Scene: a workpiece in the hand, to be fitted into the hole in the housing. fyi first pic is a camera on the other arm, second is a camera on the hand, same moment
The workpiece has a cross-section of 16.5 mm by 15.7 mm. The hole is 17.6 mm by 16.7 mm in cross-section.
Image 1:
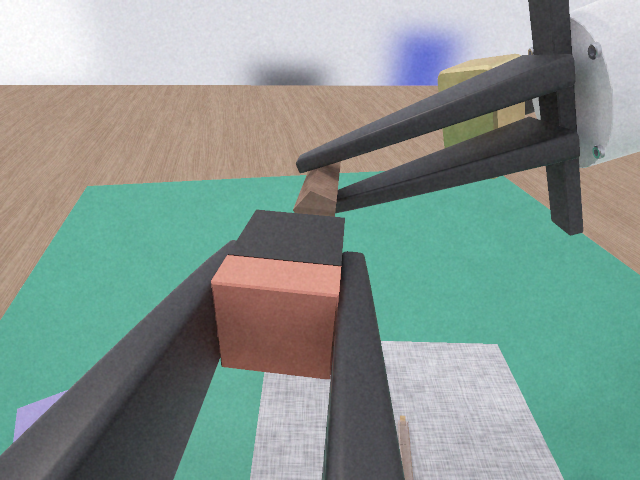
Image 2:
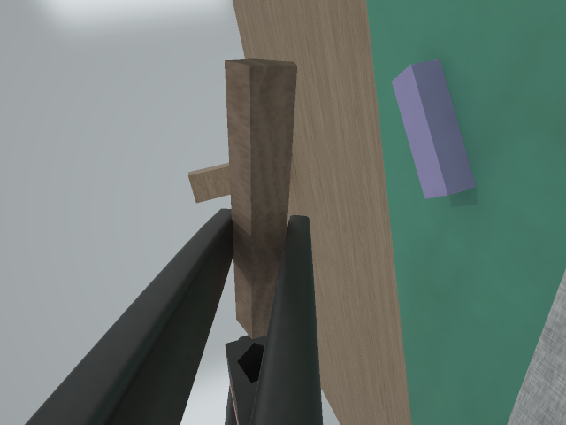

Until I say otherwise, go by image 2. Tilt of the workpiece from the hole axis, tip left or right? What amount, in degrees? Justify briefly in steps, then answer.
Tip at (260, 319)
50 mm back along its center line: (262, 196)
If it were straight, that would be at (257, 198)
The difference has a component of 4.7 px right
At about 3.64 px/mm, that's 4.7 / 3.64 = 1.3 mm
Its back end leans asin(1.3 / 50) = 1° that way, so its tip points left
Answer: Left, 1°
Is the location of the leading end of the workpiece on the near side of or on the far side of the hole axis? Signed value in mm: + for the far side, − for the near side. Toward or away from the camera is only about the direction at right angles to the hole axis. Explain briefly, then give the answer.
Image 2: tip at (260, 319), hole at (259, 361)
Image 1: tip at (316, 212), hole at (299, 250)
Let g be the gap along the axis, d the offset away from image 2's camera, and s the offset to the right in image 2
s ≈ 0.8 mm
In image 2 it looks 13.6 mm out along the axis: 0.53 g + 0.85 d = 13.6
In image 1 it looks 15.2 mm out along the axis: 0.53 g - 0.37 d - 0.76 s = 15.2
Solving: g = 28.6 mm, d = -1.8 mm
Answer: -1.8
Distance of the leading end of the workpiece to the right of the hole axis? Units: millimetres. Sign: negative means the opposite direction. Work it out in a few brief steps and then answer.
Tip at (260, 319), hole at (259, 361)
Gap along the axis ≈ 28.4 mm
Pushed straight in, it lands at (261, 365)
Its miss has a component of 2.0 px right
Scale that way ≈ 2.44 px/mm
Offset = 2.0 / 2.44 = 0.8 mm
Answer: 0.8
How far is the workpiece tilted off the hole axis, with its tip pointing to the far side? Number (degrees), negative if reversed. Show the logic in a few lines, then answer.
Tip at (260, 319)
50 mm back along its center line: (262, 196)
If it were straight, that would be at (257, 198)
The difference has a component of 1.8 px to the far side
At about 1.77 px/mm, that's 1.8 / 1.77 = 1.0 mm
Its back end leans asin(1.0 / 50) = 1° that way, so its tip points to the near side
Answer: -1
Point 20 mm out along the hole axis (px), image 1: (307, 221)
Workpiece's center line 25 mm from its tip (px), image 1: (321, 190)
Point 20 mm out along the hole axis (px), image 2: (258, 330)
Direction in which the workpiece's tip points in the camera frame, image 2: [-0.05, 0.86, 0.51]
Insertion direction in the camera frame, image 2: [-0.02, 0.85, 0.53]
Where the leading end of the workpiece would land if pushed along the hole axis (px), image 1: (305, 252)
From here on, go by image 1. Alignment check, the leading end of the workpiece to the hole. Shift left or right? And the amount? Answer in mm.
Left, 2.0 mm
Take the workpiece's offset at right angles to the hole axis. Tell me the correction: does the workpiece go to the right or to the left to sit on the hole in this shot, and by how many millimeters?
To the left, 2.0 millimeters
